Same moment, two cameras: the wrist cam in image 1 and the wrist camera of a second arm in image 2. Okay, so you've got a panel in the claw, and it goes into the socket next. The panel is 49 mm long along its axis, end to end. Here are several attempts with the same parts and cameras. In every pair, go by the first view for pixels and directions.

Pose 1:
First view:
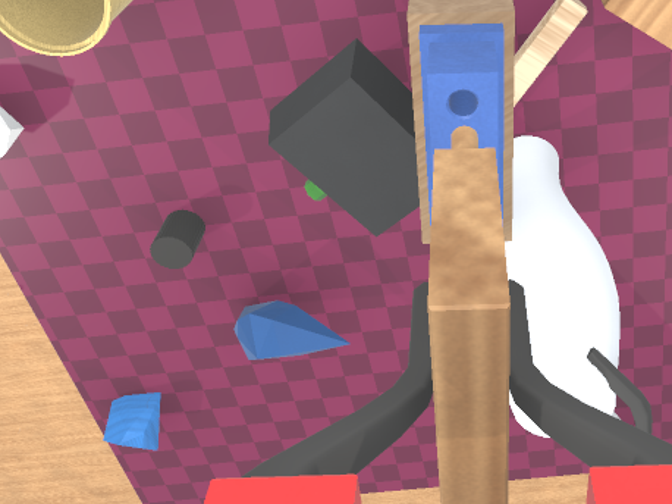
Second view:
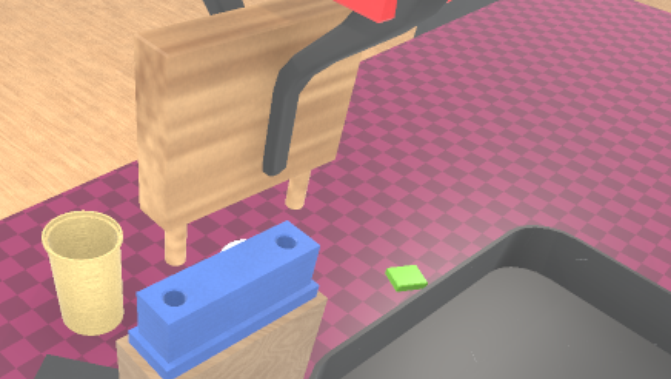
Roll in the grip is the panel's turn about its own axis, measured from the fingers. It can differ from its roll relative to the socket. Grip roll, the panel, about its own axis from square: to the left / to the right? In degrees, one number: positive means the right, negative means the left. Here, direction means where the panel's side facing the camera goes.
0.0

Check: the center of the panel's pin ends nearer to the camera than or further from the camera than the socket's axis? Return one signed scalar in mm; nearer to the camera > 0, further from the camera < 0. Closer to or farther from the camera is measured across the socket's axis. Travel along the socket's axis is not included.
0.0
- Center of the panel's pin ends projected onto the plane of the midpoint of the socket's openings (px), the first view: x=465, y=186
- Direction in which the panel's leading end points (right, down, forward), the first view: [-0.02, -0.49, 0.87]
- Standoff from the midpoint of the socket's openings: 11.8 mm

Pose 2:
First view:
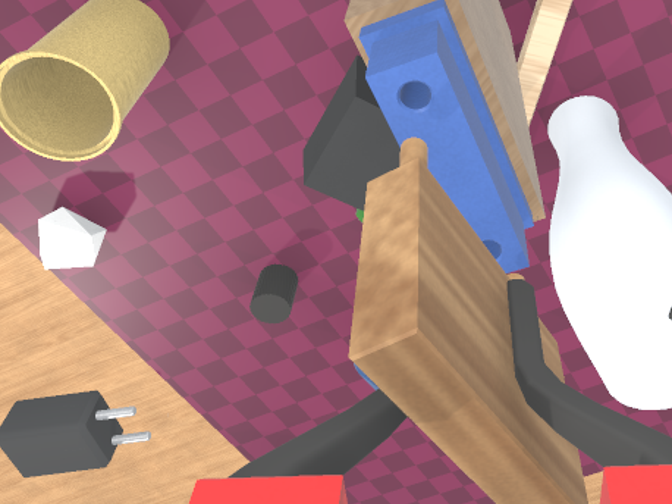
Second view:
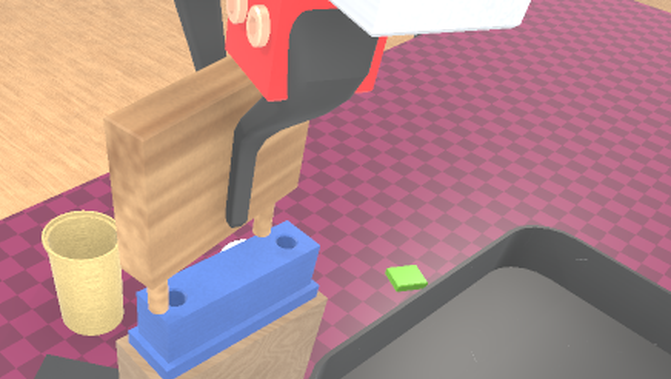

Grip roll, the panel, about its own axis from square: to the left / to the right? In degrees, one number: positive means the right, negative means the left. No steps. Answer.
-28.0

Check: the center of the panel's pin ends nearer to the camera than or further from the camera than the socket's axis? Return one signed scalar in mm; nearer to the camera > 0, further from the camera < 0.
-6.9
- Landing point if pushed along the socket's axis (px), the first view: x=466, y=207
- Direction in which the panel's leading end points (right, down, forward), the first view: [-0.05, -0.53, 0.84]
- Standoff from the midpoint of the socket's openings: 3.2 mm

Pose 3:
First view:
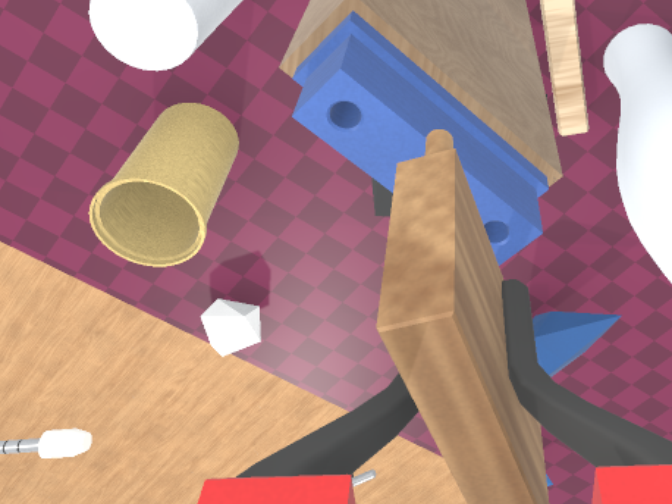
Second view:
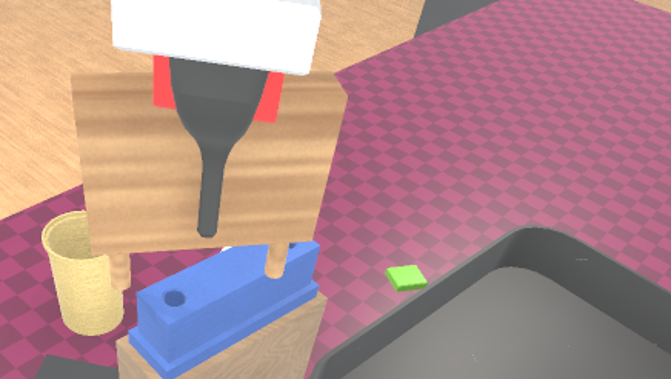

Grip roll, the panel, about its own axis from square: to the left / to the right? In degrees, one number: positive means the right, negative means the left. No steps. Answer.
-15.5

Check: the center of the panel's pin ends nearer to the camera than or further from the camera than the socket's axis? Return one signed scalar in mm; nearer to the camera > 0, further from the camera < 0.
-8.1
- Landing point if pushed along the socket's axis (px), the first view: x=470, y=212
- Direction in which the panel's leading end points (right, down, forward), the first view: [-0.01, -0.52, 0.86]
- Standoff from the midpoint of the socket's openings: 2.4 mm
